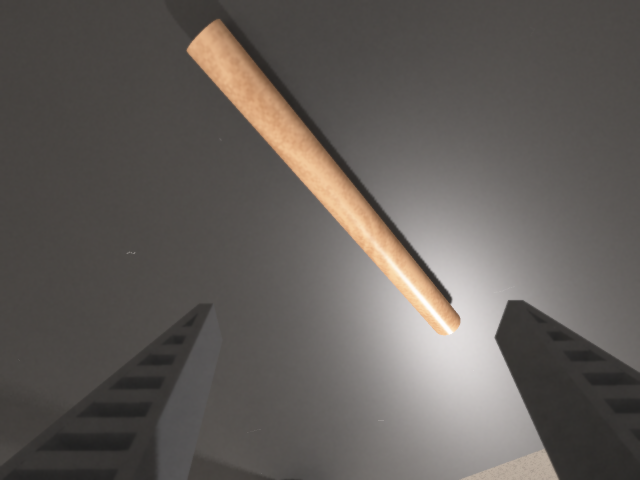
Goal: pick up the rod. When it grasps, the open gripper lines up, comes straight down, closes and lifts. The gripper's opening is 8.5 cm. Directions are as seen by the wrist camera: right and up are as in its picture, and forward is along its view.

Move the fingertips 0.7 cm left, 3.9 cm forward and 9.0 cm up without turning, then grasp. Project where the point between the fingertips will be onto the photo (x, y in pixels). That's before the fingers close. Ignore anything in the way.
(330, 82)

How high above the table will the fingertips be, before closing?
1.1 cm

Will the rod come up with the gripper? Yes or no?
No

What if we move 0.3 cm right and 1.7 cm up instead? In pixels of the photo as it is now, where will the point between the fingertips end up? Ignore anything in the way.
(369, 264)
